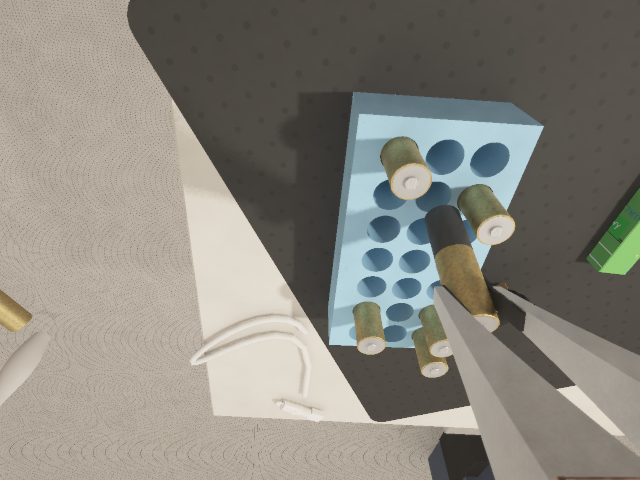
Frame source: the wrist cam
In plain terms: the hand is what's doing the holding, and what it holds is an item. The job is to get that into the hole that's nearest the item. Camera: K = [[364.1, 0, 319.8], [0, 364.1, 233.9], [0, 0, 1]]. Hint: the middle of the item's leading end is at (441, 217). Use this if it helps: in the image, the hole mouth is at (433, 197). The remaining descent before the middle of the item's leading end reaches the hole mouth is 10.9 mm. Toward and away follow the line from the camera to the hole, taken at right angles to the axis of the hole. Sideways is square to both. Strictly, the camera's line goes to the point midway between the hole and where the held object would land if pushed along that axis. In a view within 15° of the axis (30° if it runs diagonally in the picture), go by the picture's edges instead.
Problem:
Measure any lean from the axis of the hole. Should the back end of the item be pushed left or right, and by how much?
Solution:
Right, 6°
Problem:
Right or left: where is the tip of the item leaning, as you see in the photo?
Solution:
right
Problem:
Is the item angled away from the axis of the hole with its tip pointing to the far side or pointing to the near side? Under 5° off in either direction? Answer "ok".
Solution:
near side
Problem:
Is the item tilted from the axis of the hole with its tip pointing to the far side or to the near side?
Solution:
near side
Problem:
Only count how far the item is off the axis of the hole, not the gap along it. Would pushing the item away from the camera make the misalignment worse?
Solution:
Yes
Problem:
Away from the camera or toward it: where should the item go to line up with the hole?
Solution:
Toward it
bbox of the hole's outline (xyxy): [415, 181, 451, 212]
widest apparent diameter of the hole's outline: 38 px
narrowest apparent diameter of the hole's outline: 29 px
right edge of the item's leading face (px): (458, 210)
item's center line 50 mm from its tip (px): (466, 296)
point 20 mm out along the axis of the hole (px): (443, 217)
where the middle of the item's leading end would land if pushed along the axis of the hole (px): (436, 206)
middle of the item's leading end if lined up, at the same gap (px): (438, 208)
